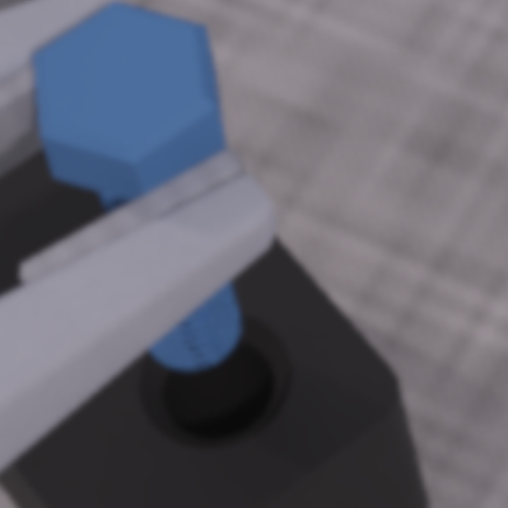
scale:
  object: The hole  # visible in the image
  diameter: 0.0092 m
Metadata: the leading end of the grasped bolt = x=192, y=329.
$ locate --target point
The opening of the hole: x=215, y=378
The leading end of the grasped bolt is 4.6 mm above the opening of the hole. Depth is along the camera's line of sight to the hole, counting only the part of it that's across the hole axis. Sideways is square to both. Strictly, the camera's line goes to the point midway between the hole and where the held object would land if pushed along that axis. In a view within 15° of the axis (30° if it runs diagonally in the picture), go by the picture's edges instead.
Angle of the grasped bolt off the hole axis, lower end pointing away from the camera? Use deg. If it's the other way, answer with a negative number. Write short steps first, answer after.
Lower end at x=192, y=329
30 mm back along its center line: x=134, y=118
If it were straight, that would be at x=120, y=127
The difference has a component of 3.6 px away from the camera
At about 11.37 px/mm, that's 3.6 / 11.37 = 0.3 mm
Its back end leans asin(0.3 / 30) = 1° that way, so its lower end points toward the camera
So: -1
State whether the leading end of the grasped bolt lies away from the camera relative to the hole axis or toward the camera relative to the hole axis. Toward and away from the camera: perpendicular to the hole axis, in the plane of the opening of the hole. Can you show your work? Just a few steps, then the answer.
Lower end at x=192, y=329, hole at x=215, y=378
Gap along the axis ≈ 4.6 mm
Pushed straight in, it lands at x=202, y=357
Its miss has a component of 24.8 px away from the camera
Scale that way ≈ 10.66 px/mm
Offset = 24.8 / 10.66 = 2.3 mm
So: Away
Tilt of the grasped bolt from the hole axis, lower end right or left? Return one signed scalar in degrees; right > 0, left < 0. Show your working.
Lower end at x=192, y=329
30 mm back along its center line: x=134, y=118
If it were straight, that would be at x=120, y=127
The difference has a component of 17.1 px right
At about 14.01 px/mm, that's 17.1 / 14.01 = 1.2 mm
Its back end leans asin(1.2 / 30) = 2° that way, so its lower end points left
So: -2
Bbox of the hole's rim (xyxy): [159, 329, 271, 429]
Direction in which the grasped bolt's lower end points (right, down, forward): [0.04, 0.58, 0.81]
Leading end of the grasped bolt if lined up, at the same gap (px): x=205, y=351
